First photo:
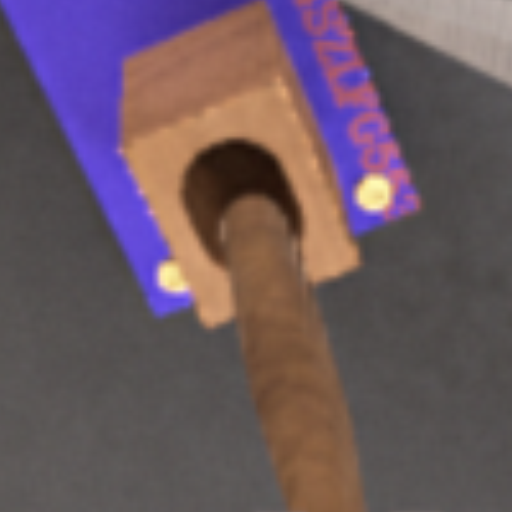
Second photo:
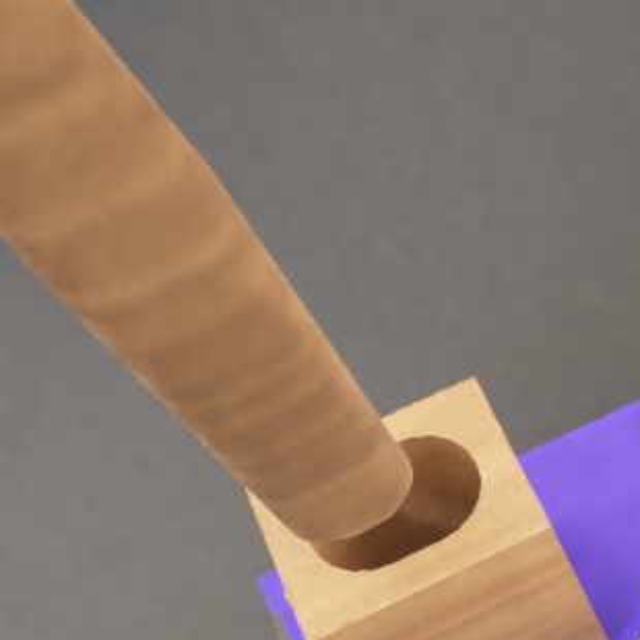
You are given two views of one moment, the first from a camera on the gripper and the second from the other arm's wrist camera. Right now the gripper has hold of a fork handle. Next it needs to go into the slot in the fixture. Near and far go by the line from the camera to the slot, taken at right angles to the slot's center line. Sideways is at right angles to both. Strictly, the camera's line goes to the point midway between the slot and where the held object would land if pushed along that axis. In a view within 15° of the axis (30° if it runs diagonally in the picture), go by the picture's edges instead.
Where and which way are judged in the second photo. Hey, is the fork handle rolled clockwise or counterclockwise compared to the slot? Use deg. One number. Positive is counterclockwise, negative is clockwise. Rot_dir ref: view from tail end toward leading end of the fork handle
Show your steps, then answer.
Across its leading end, its midline runs from [326, 528] to [397, 490]
Matched to the slot, that would run from [325, 526] to [398, 492]
So it's rolled about 4° counterclockwise
So: 4
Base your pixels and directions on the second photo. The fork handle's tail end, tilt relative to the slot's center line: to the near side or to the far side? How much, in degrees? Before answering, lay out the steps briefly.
Leading end at [362, 509]
50 mm back along its center line: [95, 185]
If it were straight, that would be at [88, 166]
The difference has a component of 19.5 px to the near side
At about 11.03 px/mm, that's 19.5 / 11.03 = 1.8 mm
Its tail end leans asin(1.8 / 50) = 2° that way, so its leading end points to the far side
So: near side, 2 degrees
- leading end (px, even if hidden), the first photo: [259, 233]
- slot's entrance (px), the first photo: [242, 209]
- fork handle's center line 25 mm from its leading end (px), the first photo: [278, 314]
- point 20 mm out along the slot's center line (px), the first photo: [250, 272]
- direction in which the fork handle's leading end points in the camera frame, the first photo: [-0.06, -0.48, 0.88]
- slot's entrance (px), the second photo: [393, 501]
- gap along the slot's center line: 2.5 mm
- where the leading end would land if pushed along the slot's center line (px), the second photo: [371, 520]
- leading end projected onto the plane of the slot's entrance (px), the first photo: [258, 225]
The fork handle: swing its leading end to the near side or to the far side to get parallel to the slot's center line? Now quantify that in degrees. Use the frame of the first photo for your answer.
near side, 1 degree
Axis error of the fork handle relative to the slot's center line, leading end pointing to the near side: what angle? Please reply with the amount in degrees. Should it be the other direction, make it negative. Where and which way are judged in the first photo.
-1
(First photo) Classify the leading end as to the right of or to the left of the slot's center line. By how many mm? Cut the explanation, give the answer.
right, 1.6 mm
